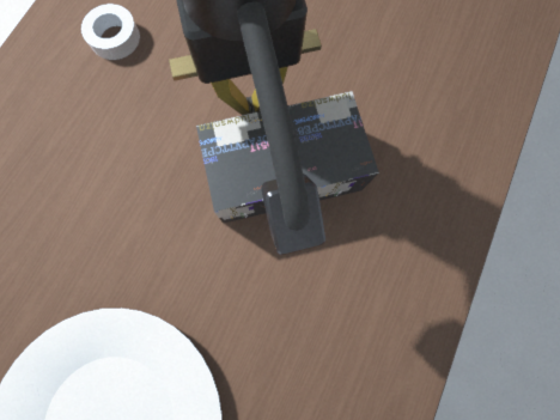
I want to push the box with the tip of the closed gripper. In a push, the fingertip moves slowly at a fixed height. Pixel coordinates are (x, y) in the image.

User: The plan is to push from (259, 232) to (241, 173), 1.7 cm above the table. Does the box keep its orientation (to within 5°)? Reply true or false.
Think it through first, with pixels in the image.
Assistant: In the image, it goes mostly up.
The center of mass is at (284, 160).
The push's line passes left of the center of mass.
Pushing up, left of the center of mass, turns it clockwise.
Answer: false
